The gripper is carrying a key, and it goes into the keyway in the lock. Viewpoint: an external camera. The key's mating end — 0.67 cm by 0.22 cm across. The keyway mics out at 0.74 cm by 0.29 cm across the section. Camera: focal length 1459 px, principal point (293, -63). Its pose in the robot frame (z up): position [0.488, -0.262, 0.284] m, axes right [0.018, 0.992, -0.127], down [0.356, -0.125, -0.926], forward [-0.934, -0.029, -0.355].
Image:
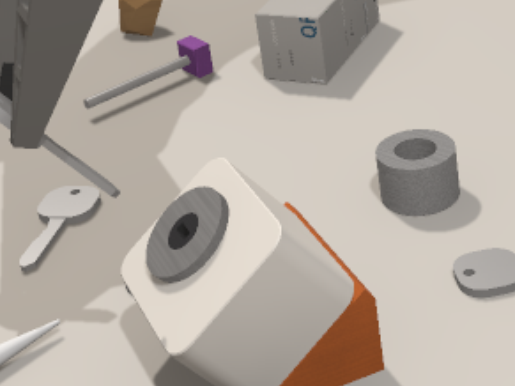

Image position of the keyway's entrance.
(183, 231)
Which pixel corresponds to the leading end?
(117, 194)
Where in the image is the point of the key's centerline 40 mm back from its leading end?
(17, 120)
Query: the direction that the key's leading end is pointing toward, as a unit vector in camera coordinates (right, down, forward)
[0.66, 0.61, 0.45]
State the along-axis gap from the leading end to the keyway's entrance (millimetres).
25.9 mm
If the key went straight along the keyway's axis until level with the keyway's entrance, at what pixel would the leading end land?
(176, 237)
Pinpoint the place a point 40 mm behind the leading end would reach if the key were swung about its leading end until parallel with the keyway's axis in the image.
(19, 121)
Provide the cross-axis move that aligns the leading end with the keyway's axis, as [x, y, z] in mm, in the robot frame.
[-0.4, 2.4, 1.7]
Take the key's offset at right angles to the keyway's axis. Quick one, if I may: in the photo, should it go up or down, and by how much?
Up, 2.8 mm
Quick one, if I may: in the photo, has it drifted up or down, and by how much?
Down, 2.8 mm
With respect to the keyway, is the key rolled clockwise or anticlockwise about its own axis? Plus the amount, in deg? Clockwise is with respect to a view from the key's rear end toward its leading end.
Can't tell exactly from this view: somewhere between 13.0 degrees clockwise and 22.0 degrees anticlockwise. A closer look or another angle would help.
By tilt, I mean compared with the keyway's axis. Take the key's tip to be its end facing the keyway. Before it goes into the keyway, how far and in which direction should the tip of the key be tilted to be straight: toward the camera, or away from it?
2.3° away from the camera
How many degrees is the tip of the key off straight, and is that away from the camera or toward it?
2.3°, toward the camera
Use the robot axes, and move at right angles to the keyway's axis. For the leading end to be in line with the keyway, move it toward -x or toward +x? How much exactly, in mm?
-x, 0.4 mm
